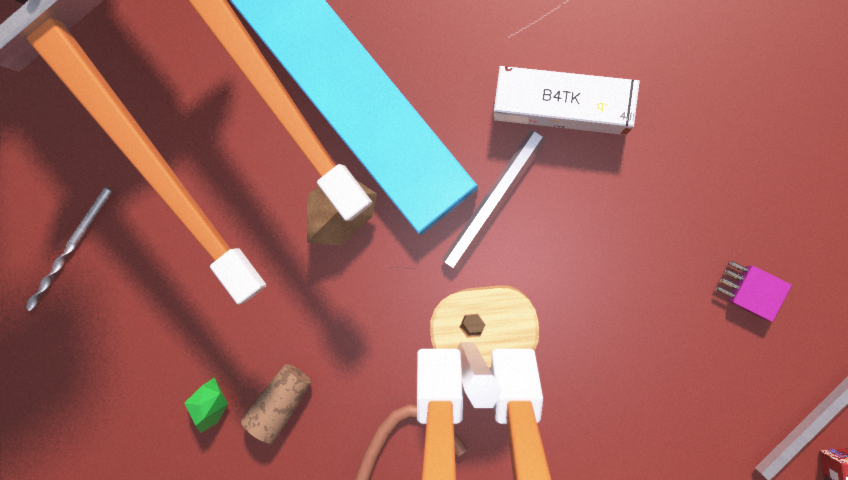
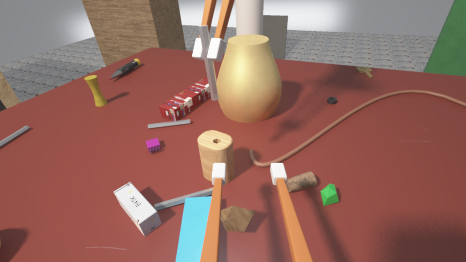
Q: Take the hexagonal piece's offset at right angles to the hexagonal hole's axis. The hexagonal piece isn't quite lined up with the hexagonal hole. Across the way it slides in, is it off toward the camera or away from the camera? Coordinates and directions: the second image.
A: away
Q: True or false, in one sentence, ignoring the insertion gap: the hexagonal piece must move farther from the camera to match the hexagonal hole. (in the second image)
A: False, it must not move farther from the camera.
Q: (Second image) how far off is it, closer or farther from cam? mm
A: farther, 3.4 mm
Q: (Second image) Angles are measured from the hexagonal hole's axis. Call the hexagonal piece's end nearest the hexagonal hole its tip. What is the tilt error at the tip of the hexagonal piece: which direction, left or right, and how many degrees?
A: Right, 3°
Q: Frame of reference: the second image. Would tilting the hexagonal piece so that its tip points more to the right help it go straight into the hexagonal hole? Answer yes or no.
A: no
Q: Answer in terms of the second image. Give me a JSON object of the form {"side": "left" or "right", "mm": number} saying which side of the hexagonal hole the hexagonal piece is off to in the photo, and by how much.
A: {"side": "right", "mm": 2.7}
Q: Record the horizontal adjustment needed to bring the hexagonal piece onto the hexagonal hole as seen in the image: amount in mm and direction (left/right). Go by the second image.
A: 2.7 mm left
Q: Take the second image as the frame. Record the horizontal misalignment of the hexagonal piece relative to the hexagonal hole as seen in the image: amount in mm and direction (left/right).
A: 2.7 mm right
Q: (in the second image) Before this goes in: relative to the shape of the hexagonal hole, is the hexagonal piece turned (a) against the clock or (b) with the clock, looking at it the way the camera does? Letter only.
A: b
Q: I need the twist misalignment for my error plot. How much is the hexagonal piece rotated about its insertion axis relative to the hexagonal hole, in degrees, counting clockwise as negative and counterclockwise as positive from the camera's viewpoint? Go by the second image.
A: -6°
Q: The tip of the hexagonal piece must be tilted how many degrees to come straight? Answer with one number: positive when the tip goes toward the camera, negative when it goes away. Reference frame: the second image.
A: -5°
